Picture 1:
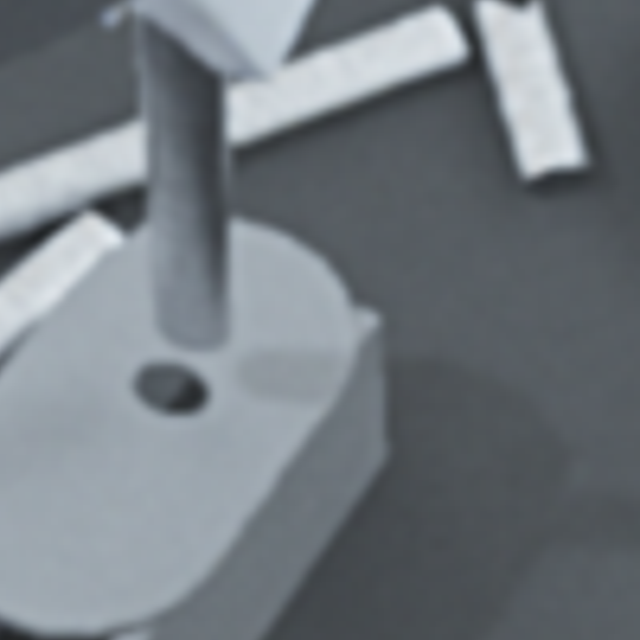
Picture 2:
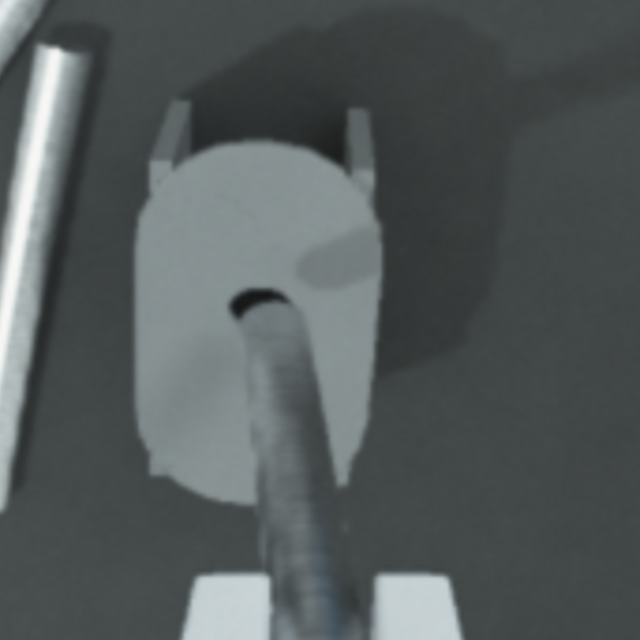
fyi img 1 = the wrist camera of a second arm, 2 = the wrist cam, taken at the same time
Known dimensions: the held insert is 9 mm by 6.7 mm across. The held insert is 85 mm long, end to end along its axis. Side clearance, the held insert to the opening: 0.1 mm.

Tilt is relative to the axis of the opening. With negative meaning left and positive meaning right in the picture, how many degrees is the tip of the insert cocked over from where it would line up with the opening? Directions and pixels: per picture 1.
-3°
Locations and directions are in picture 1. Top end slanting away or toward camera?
toward
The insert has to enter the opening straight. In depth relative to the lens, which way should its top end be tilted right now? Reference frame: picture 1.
Away from the lens
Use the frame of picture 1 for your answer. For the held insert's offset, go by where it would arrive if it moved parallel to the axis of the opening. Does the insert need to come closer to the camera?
Yes.
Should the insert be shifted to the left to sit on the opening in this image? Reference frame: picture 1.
Yes
